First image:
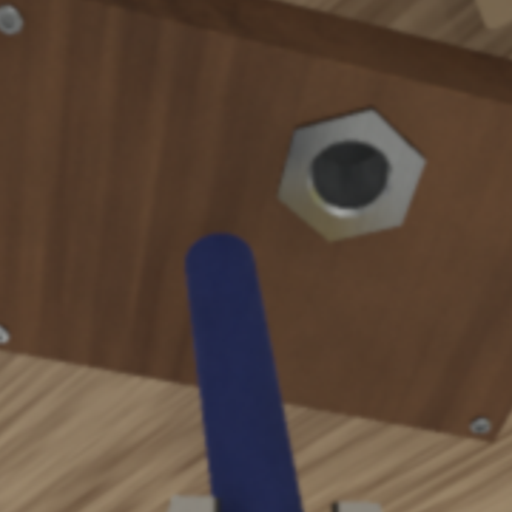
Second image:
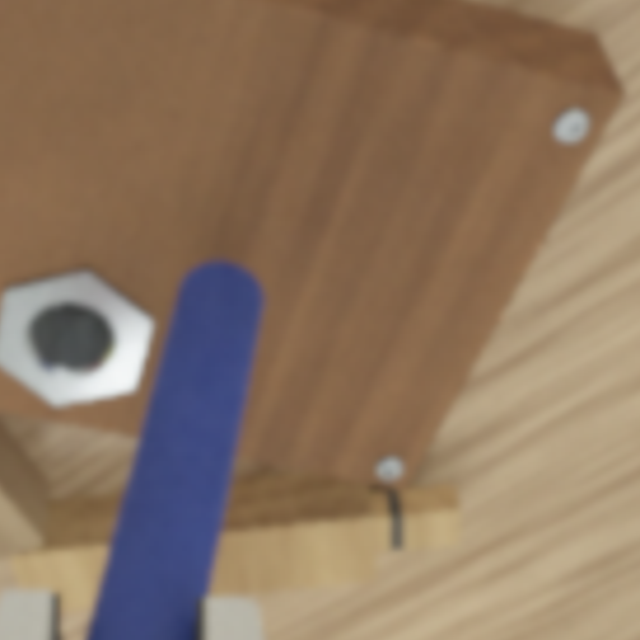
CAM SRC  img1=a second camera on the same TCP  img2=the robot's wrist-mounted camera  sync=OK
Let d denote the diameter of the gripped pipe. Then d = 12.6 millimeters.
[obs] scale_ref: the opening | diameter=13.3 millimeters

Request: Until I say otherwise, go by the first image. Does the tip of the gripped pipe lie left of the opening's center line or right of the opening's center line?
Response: Left

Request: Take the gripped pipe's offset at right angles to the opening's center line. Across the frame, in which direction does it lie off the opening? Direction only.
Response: left

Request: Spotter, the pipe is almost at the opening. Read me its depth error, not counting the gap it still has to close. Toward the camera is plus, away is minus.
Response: -14.1 mm

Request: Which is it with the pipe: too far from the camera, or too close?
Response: Too far from the camera, 14.1 mm.

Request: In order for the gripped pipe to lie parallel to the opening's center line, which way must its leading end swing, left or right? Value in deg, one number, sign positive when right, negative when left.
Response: 9

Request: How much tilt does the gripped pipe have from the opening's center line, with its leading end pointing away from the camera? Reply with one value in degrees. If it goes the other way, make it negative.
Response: 0
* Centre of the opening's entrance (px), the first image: [350, 179]
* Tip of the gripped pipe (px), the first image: [219, 262]
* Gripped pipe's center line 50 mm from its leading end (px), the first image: [250, 463]
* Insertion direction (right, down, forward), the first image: [0.02, -0.74, 0.67]
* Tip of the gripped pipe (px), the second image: [221, 298]
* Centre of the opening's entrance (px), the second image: [70, 341]
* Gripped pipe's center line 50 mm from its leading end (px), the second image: [164, 547]
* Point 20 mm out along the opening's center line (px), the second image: [62, 426]
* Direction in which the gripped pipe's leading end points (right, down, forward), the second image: [0.17, -0.73, 0.66]
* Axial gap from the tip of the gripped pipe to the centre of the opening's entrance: 6.6 mm
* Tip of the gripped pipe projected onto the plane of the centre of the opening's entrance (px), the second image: [220, 271]
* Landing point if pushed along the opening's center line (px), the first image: [222, 241]

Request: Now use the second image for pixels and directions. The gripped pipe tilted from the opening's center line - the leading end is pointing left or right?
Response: Right

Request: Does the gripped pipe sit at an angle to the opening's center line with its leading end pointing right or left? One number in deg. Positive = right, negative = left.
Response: 9
